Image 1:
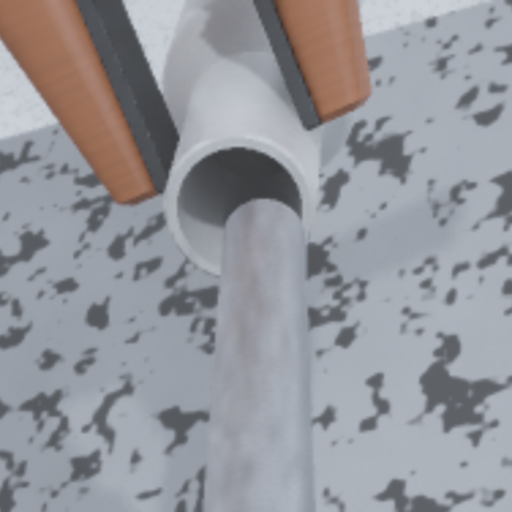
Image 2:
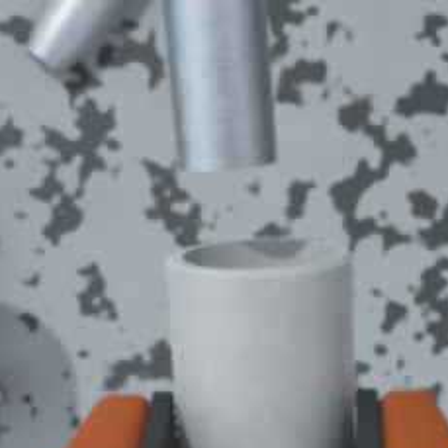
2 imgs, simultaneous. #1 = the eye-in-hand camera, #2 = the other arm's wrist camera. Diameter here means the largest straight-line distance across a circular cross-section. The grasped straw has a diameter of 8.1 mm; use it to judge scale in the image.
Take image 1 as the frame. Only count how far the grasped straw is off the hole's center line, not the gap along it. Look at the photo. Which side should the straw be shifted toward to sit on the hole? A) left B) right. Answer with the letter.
A
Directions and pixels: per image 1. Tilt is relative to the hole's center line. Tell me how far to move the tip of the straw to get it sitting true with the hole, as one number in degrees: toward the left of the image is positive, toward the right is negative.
-2°
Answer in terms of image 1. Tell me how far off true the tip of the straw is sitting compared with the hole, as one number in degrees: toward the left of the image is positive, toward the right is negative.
2°
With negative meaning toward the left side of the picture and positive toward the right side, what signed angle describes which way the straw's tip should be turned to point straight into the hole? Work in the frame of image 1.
+2°
